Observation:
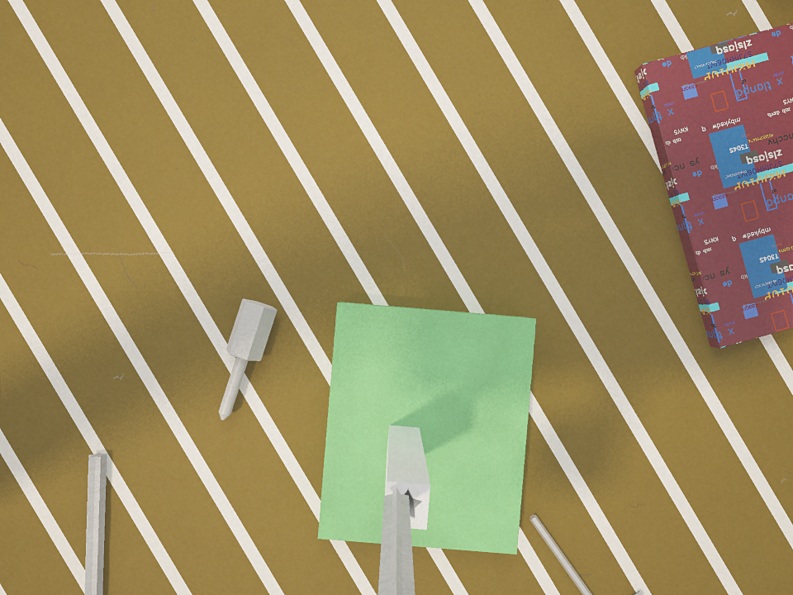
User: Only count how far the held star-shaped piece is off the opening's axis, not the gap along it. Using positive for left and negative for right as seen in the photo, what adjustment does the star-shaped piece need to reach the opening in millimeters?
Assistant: -3.3 mm
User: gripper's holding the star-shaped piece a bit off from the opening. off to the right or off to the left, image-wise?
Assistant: to the left
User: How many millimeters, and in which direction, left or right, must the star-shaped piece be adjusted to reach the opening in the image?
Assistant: 3.3 mm, right
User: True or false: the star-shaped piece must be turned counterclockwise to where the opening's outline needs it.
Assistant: False
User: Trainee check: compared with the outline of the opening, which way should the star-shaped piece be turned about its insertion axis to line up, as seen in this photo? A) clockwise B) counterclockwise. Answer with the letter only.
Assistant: A
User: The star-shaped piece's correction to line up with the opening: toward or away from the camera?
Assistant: Away
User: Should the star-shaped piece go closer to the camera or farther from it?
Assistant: Farther
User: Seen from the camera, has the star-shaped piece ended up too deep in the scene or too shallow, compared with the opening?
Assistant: Too shallow
